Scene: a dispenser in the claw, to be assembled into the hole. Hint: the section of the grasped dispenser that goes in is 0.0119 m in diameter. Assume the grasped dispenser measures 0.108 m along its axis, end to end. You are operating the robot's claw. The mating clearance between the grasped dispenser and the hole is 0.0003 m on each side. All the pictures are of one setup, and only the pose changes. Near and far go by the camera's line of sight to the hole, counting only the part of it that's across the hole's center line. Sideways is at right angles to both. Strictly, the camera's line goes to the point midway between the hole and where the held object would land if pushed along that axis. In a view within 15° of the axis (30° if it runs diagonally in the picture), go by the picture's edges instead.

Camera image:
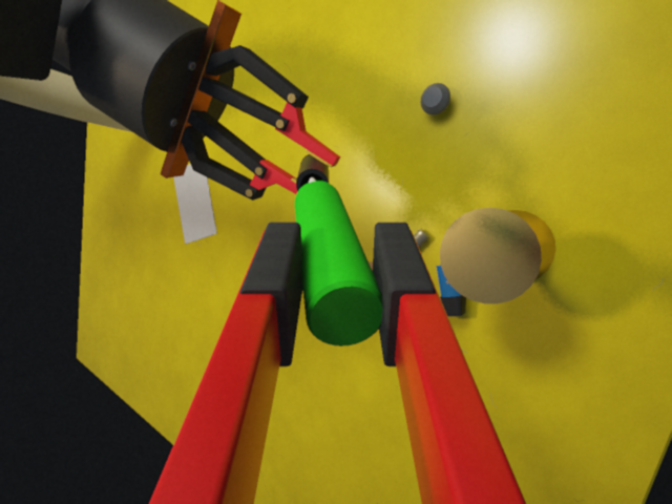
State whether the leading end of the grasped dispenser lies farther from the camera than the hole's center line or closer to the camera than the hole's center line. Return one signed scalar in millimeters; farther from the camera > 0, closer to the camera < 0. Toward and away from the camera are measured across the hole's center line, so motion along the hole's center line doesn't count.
-6.7
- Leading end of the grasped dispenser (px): [312, 180]
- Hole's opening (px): [312, 185]
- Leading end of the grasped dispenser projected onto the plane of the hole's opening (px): [312, 172]

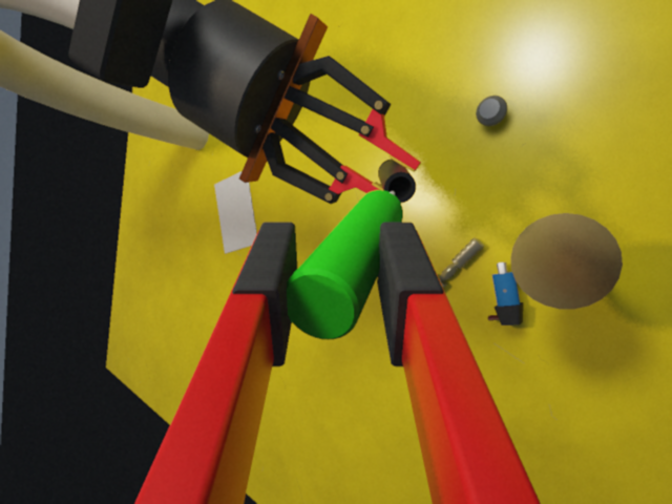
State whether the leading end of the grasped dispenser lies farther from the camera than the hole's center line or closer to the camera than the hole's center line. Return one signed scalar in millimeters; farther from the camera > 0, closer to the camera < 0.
-6.0
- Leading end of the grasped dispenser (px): [392, 193]
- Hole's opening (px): [400, 188]
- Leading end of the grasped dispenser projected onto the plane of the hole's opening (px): [387, 182]

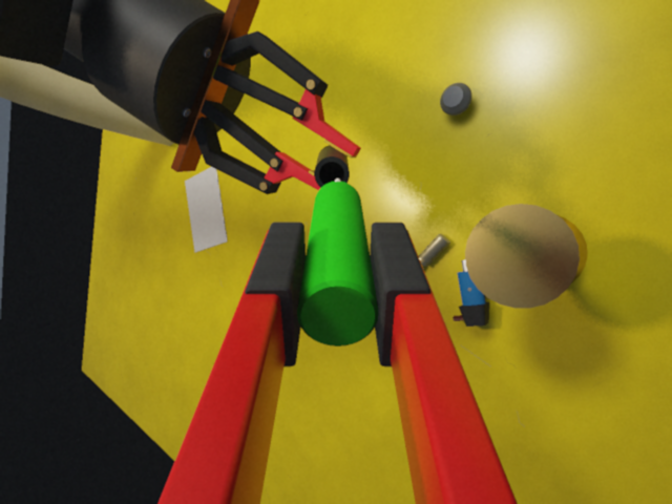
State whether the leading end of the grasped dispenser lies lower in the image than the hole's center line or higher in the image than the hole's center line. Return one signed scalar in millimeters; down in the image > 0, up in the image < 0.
+2.6
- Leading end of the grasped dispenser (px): [337, 180]
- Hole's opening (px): [331, 174]
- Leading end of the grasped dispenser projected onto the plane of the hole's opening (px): [337, 179]

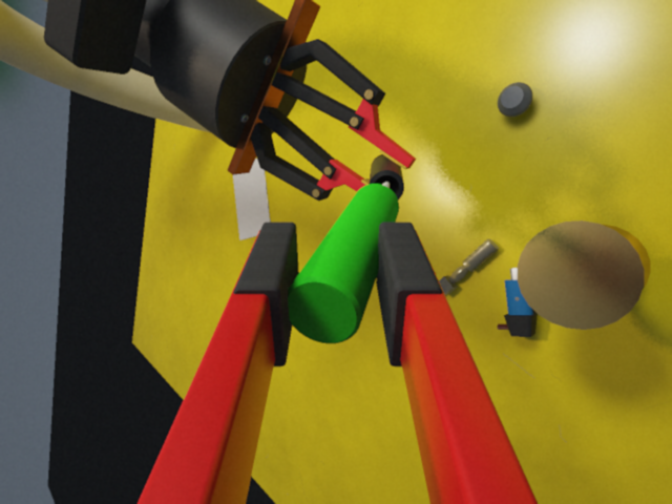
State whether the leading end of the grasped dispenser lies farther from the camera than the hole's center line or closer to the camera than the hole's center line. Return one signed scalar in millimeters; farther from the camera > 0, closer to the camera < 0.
-2.2
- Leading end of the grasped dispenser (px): [387, 184]
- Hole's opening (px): [386, 187]
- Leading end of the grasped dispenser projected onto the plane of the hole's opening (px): [386, 183]
